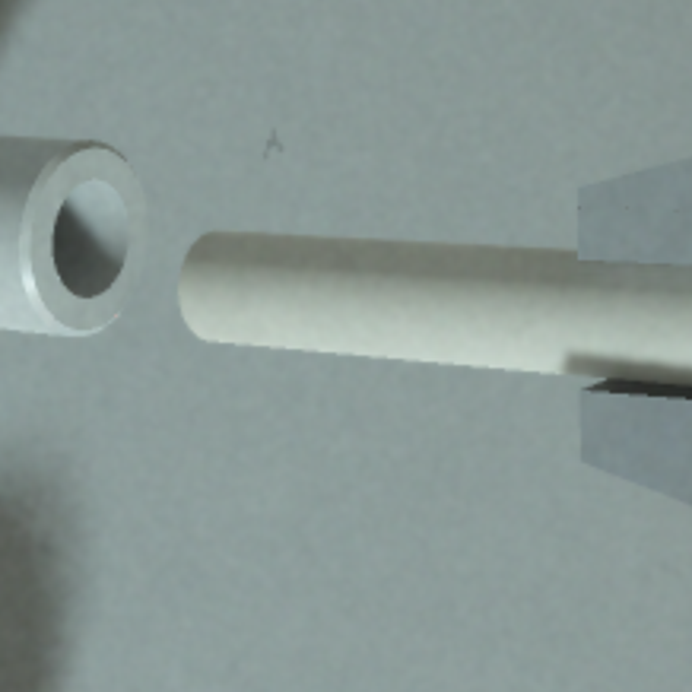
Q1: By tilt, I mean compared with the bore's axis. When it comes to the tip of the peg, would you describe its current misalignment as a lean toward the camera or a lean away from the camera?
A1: Away

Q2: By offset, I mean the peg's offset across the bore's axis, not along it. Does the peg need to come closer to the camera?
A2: Yes.

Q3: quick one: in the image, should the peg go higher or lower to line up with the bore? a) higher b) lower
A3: a
